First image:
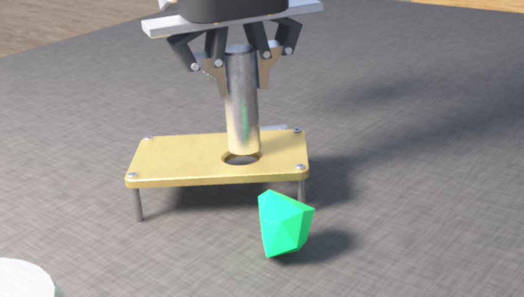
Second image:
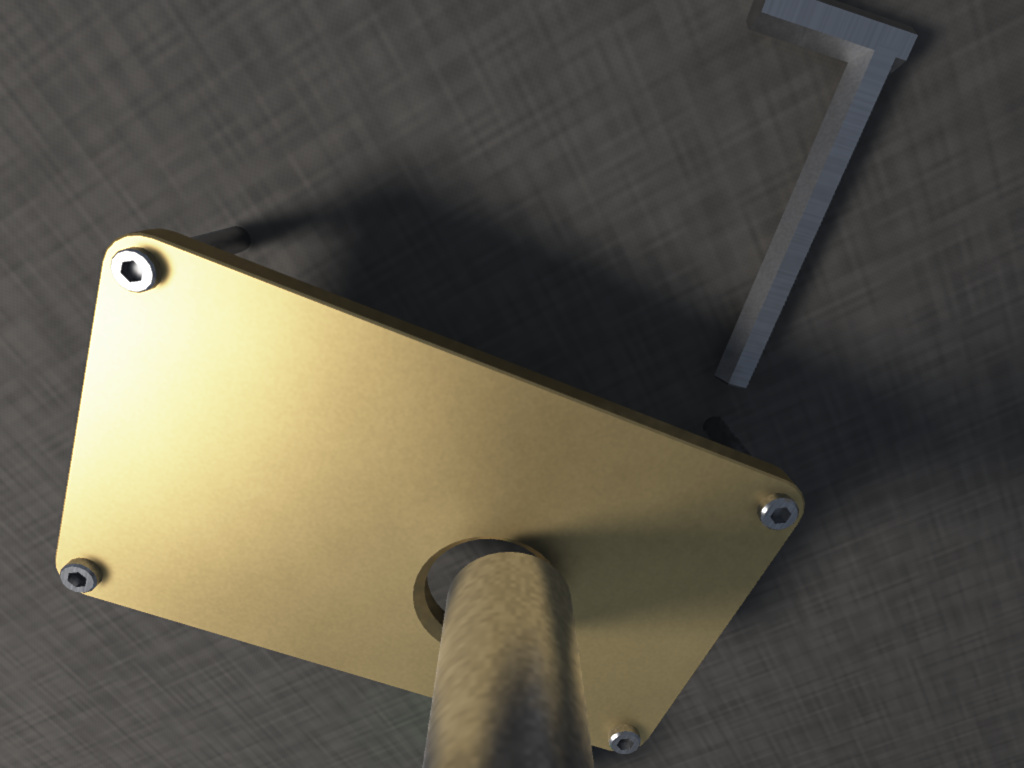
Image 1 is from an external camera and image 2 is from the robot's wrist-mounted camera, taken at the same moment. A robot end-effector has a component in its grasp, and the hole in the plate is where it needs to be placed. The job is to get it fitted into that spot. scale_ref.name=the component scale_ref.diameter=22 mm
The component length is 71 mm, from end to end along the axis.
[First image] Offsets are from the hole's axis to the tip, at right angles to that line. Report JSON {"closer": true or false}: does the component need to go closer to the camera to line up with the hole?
{"closer": true}

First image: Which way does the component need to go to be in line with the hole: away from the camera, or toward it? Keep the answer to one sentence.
It needs to go toward the camera.

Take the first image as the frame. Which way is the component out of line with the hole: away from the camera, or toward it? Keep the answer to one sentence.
It is out of line away from the camera.

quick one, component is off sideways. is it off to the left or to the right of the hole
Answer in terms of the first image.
to the right

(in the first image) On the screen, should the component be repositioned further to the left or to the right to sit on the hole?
It should be repositioned further to the left.

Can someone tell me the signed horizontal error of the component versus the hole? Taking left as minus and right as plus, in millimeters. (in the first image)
+3 mm
